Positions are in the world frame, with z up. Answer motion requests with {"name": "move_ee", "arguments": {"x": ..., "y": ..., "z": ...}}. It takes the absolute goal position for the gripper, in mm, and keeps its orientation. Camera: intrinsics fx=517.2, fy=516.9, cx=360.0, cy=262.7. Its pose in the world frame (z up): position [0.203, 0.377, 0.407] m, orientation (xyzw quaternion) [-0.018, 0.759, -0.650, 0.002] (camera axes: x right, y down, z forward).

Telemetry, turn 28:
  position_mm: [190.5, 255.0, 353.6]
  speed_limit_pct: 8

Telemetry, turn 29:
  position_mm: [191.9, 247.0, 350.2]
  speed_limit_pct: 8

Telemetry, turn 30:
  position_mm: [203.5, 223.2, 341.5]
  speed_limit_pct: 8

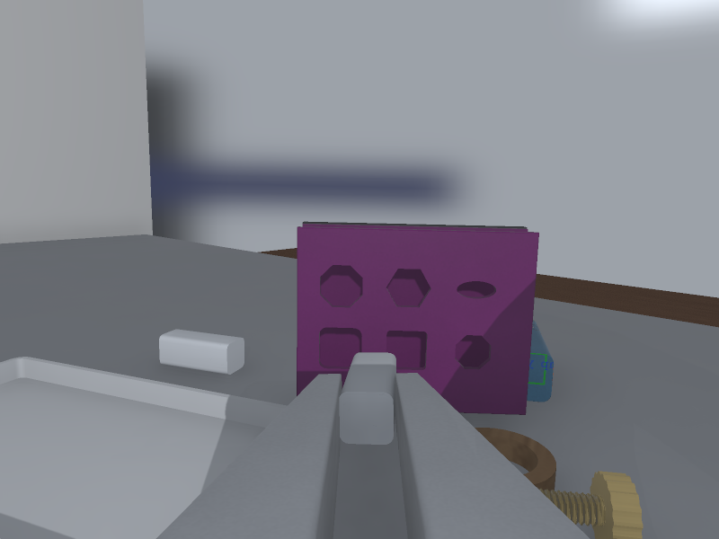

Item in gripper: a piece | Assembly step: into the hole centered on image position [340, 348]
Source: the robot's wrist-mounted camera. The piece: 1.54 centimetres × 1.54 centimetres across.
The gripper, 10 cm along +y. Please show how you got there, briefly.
Now at [203.5, 223.2, 341.5]
Move by [0.0, 100.0, 0.0]
x: 203.5 + 0.0 = 203.5
y: 223.2 + 100.0 = 323.2
z: 341.5 + 0.0 = 341.5
Final answer: {"name": "move_ee", "arguments": {"x": 203.5, "y": 323.2, "z": 341.5}}
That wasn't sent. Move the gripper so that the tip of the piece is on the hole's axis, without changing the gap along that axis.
{"name": "move_ee", "arguments": {"x": 216.5, "y": 223.2, "z": 347.5}}
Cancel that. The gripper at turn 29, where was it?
[191.9, 247.0, 350.2]
